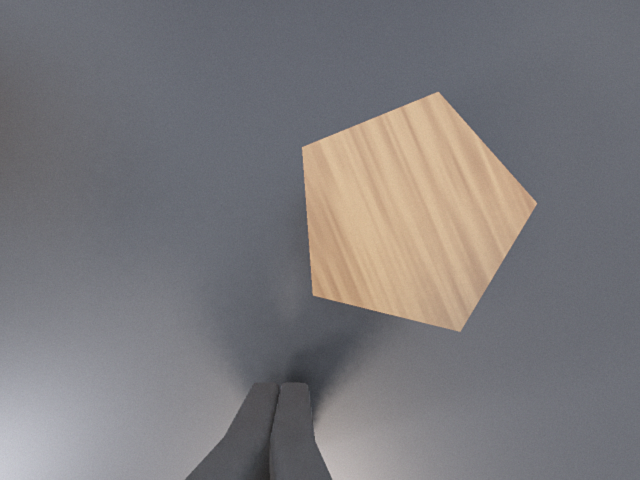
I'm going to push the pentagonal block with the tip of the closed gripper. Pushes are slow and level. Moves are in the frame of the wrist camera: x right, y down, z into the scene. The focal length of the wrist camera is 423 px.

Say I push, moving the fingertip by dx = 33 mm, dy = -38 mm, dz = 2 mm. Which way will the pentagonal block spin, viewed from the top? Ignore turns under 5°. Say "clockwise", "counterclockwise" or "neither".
counterclockwise
